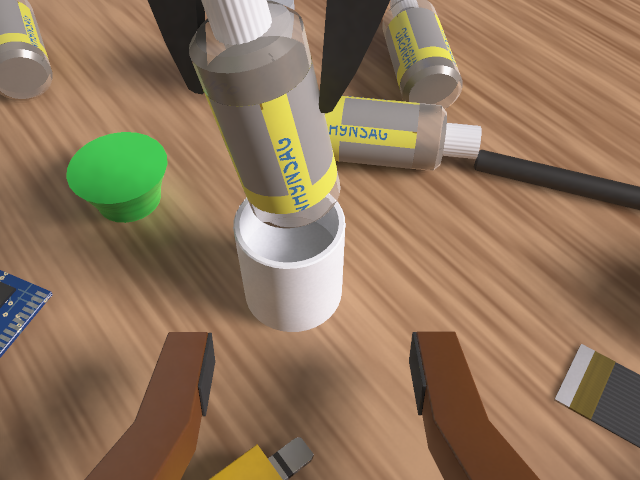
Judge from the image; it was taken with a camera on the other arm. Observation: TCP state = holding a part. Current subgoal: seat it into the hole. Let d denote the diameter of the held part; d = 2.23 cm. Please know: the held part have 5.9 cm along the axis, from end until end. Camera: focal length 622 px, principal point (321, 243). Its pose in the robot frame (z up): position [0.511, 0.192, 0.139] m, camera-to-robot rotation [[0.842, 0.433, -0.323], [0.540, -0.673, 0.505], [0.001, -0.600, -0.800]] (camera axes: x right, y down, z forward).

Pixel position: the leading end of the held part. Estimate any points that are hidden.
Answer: (296, 198)

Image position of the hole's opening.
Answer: (289, 221)

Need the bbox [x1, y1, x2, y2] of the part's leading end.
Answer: [260, 171, 333, 227]

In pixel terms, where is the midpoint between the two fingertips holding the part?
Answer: (262, 99)

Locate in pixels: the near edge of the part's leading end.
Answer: (297, 226)

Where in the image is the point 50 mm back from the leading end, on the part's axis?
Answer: (238, 13)

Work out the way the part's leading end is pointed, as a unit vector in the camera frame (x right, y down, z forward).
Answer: [0.18, 0.62, 0.76]

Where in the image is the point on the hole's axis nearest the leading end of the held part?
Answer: (287, 190)

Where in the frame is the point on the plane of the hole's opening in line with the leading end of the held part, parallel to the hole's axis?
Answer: (298, 229)

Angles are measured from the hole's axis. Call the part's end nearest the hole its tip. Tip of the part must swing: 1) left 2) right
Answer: 1

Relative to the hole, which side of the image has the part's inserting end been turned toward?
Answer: Right

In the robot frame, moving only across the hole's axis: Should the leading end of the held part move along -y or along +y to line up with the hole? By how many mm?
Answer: +y, 1.0 mm

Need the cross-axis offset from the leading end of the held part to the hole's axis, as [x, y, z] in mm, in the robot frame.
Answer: [-3.4, 1.0, 0.0]

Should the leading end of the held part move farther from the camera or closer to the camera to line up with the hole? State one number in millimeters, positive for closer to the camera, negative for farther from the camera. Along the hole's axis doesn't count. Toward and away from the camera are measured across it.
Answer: -2.9

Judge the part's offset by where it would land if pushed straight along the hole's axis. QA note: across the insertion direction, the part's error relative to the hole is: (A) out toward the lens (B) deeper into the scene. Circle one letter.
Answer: A

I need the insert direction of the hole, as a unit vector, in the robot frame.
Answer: [0.00, 0.00, -1.00]

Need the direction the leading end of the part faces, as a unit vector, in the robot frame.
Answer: [0.17, 0.07, -0.98]

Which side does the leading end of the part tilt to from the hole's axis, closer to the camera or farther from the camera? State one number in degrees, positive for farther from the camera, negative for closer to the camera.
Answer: -3

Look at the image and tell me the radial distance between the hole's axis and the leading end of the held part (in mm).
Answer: 3.6 mm
